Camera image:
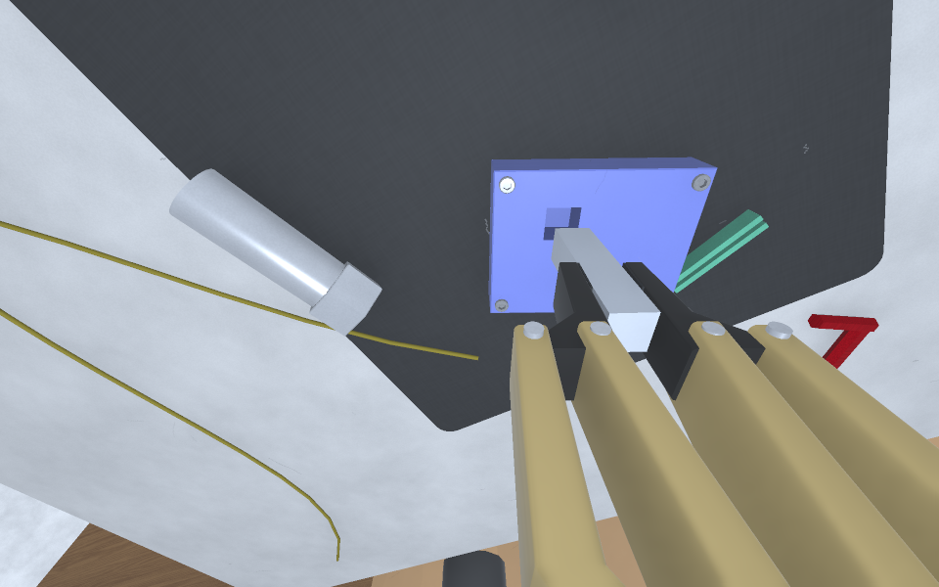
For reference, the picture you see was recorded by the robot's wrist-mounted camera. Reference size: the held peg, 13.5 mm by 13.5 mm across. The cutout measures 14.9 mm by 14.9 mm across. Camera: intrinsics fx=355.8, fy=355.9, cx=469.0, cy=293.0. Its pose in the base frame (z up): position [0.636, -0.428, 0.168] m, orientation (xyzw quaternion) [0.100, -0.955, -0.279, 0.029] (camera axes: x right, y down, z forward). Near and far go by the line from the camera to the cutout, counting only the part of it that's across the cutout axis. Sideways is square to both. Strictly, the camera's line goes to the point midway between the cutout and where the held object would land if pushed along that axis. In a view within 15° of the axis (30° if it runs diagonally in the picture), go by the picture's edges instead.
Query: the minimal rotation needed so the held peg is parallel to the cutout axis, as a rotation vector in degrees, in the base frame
[-1, 2, 0]

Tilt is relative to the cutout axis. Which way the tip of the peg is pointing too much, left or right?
It points too much to the left.

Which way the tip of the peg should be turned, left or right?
It should be turned to the right.

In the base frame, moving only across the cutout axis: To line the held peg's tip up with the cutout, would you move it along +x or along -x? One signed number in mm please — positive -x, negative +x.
-0.5

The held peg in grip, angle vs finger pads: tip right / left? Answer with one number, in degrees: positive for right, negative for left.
-2

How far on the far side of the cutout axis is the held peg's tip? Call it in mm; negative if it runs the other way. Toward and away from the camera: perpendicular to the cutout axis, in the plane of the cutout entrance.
+1.9

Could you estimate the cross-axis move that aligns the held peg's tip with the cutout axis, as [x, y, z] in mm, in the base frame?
[0.5, -2.2, 0.0]

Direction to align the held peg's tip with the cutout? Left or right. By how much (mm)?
1.2 mm right

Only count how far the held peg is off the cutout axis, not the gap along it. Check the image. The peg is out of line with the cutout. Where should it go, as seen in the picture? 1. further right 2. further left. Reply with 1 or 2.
1
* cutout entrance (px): (561, 224)
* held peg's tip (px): (569, 243)
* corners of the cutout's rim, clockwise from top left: (546, 207), (581, 207), (576, 239), (543, 240)
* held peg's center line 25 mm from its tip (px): (589, 274)
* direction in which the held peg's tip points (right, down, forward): [-0.04, -0.54, 0.84]
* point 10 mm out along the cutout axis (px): (567, 233)
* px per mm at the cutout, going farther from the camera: 2.1
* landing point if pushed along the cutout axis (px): (561, 229)
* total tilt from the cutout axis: 2°
